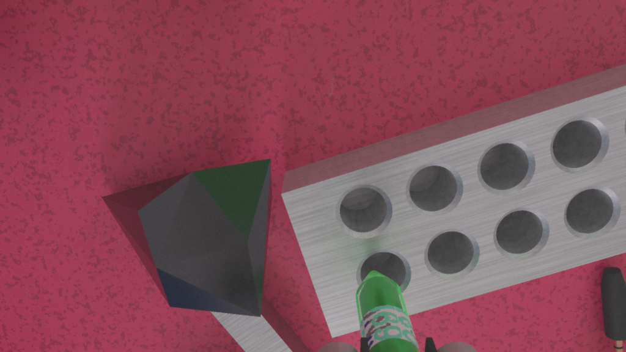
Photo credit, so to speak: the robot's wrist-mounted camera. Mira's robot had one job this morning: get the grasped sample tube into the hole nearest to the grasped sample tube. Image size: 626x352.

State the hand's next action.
Tilt the grasped sample tube's rear end 4.0° toward the camera, pivoting on its tip. Shift the grasped sample tube 3.3 mm right and 2.6 mm away from the camera. Then push it straight in.
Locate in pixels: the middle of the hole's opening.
[383, 275]
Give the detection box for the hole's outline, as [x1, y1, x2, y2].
[360, 253, 406, 295]
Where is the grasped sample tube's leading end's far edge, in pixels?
[375, 279]
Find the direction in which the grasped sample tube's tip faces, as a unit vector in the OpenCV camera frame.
[0.00, -0.33, 0.95]
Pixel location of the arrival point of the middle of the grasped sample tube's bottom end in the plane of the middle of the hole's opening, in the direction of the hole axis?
[372, 271]
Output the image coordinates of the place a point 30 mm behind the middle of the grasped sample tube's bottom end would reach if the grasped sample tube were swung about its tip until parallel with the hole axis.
[387, 322]
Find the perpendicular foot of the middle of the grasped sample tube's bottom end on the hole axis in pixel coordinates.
[385, 278]
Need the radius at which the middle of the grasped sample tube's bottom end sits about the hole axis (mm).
4.2 mm
